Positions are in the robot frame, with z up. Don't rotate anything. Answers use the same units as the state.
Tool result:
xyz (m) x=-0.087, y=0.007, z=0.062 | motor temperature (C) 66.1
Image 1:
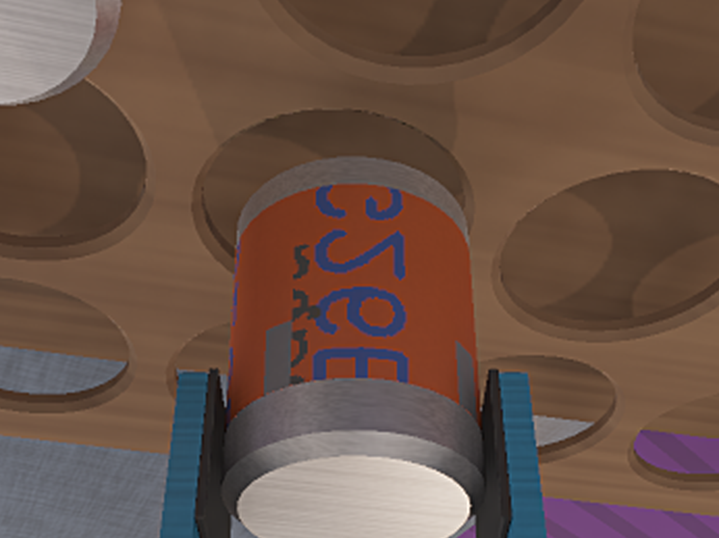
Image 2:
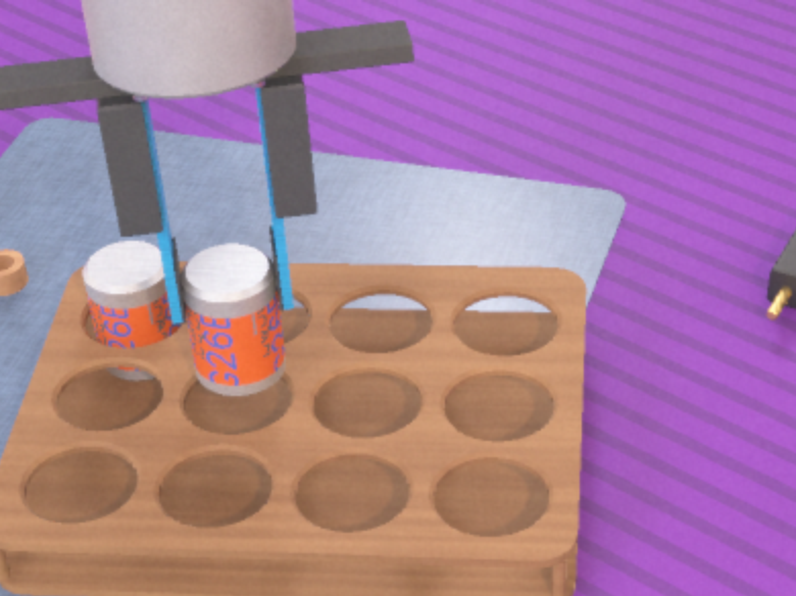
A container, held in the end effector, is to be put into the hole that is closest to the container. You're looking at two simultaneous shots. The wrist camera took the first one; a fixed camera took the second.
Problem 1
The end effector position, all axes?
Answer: x=-0.087, y=0.007, z=0.062
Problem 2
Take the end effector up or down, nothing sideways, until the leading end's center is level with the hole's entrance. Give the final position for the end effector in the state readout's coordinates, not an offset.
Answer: x=-0.087, y=0.007, z=0.055
